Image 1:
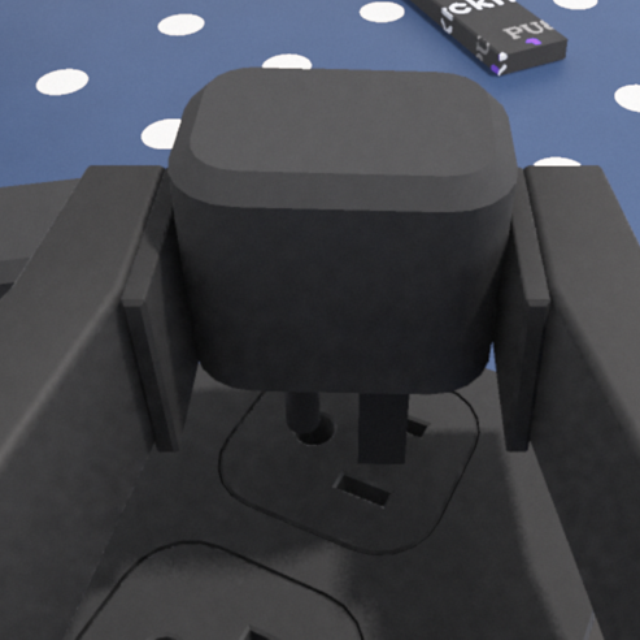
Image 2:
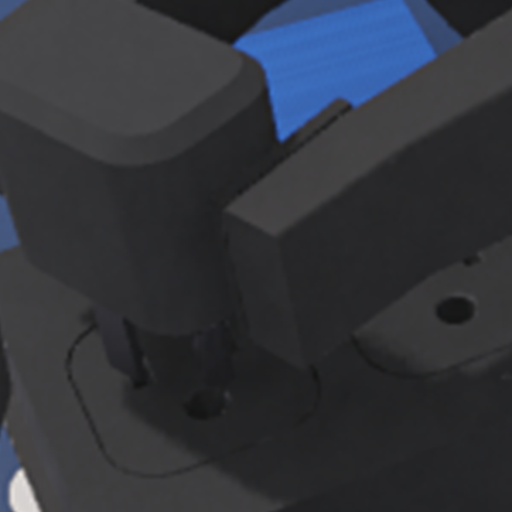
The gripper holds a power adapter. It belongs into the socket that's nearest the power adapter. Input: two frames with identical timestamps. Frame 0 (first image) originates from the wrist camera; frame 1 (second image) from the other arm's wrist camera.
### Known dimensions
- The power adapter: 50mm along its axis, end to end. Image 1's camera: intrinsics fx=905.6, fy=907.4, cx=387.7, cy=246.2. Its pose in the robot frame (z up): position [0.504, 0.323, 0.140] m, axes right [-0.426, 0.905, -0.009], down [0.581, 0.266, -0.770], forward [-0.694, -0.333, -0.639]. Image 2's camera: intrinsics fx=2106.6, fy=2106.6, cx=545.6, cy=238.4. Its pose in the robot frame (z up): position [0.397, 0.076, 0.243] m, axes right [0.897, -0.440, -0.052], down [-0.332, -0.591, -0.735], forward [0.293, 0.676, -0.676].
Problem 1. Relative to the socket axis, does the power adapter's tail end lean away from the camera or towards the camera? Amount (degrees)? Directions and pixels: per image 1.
towards, 1.0°

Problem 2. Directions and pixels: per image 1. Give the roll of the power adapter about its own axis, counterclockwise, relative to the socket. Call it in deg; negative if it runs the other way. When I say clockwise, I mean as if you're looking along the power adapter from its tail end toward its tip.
25.2

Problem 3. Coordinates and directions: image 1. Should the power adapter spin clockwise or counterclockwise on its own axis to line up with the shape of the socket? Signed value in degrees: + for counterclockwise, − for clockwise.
-25.2

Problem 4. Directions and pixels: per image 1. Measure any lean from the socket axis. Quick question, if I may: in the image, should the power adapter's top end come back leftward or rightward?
It should come back 2.2° leftward.

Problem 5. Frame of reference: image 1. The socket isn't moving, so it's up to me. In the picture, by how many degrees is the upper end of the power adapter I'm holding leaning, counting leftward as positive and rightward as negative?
-2.2°

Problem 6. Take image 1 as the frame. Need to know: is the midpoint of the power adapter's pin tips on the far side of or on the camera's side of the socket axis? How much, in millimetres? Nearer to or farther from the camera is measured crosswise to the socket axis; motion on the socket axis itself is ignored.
far side, 0.6 mm
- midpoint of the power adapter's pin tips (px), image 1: [345, 423]
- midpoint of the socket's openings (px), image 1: [350, 441]
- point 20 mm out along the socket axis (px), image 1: [345, 343]
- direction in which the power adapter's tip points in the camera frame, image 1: [-0.03, 0.76, 0.65]
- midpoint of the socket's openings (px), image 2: [192, 374]
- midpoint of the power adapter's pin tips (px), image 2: [189, 361]
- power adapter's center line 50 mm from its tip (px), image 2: [113, 63]
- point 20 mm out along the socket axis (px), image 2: [167, 269]
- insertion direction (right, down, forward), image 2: [0.05, 0.74, 0.68]
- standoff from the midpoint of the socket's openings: 3.5 mm
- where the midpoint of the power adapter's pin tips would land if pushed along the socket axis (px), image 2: [193, 379]
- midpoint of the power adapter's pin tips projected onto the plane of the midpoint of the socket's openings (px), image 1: [346, 438]

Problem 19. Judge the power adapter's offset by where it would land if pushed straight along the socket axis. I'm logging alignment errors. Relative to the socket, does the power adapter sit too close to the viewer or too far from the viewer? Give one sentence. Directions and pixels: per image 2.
It sits too close to the viewer.

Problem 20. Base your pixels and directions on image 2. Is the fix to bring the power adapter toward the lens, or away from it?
Away from the lens, 0.9 mm.
